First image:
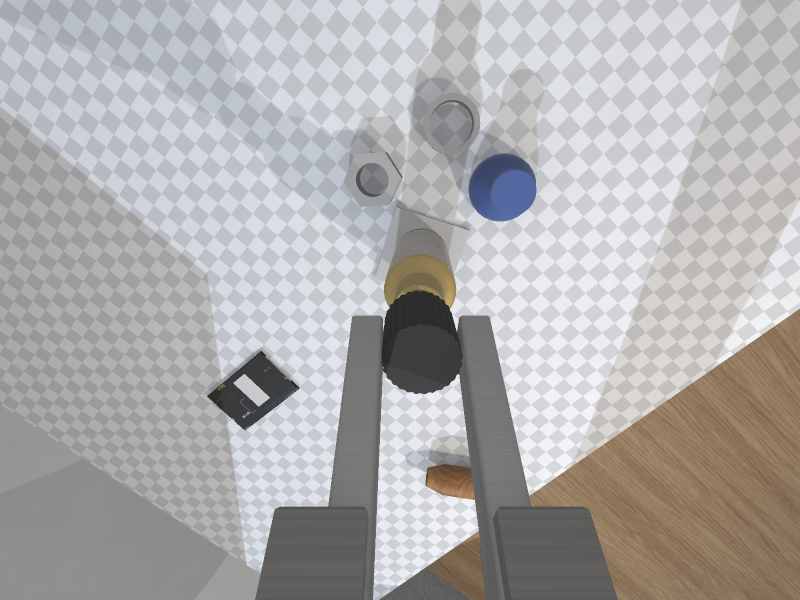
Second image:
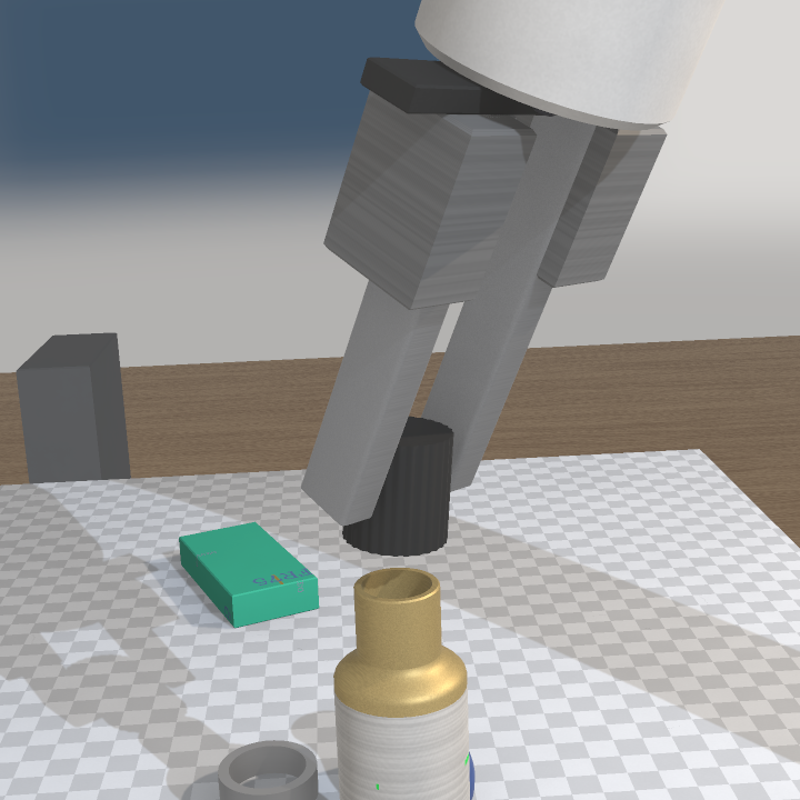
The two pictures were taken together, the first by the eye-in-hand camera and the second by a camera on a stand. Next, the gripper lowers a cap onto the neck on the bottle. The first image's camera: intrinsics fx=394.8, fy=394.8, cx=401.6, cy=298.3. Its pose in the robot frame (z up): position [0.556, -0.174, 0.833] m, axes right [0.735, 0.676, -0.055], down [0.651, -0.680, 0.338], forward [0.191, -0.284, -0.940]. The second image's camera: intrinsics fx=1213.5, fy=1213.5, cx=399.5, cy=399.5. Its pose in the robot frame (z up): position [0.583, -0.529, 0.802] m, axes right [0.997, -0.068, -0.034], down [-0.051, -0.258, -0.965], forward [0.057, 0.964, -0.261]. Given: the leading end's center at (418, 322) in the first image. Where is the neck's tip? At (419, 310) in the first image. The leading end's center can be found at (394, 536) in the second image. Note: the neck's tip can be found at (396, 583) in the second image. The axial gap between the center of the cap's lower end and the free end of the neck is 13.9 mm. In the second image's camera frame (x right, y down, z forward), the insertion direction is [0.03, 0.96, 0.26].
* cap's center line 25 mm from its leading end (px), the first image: (421, 353)
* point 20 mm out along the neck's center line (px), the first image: (418, 328)
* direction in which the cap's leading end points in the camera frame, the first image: [0.00, -0.39, 0.92]
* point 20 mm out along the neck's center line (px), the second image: (394, 515)
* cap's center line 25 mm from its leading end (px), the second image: (399, 448)
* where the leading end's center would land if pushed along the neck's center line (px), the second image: (396, 583)
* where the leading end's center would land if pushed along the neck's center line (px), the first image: (419, 309)
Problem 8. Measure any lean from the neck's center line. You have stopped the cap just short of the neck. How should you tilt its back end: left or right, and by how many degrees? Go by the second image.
Left, 4.6°
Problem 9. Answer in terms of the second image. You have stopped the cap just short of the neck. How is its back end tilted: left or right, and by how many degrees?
Right, 4.6°
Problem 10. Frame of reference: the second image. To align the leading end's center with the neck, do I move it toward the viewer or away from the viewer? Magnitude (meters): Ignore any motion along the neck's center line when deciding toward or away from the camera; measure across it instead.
toward, 0.0001 m
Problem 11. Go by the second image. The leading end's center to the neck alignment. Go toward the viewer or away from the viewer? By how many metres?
toward, 0.0001 m
